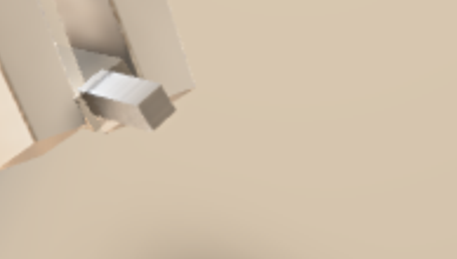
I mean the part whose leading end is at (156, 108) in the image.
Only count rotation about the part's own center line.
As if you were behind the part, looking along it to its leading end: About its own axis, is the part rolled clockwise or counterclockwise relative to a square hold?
Clockwise
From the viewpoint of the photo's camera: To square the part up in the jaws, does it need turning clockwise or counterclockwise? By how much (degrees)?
Clockwise, 24.0°
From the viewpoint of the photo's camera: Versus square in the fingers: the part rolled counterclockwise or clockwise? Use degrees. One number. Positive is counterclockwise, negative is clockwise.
24.0
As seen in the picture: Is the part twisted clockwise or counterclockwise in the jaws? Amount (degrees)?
Counterclockwise, 24.0°
